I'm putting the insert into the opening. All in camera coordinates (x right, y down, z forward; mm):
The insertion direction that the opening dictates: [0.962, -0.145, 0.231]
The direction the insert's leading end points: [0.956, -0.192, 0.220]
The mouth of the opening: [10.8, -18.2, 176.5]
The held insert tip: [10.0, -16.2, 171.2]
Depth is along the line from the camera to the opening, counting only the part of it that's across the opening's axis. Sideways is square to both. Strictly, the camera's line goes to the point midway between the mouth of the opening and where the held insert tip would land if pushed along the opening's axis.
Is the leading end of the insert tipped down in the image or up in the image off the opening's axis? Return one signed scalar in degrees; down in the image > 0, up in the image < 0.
-3
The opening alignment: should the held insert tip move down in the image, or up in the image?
up
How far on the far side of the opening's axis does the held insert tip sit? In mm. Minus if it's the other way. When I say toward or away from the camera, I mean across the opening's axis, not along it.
-5.0
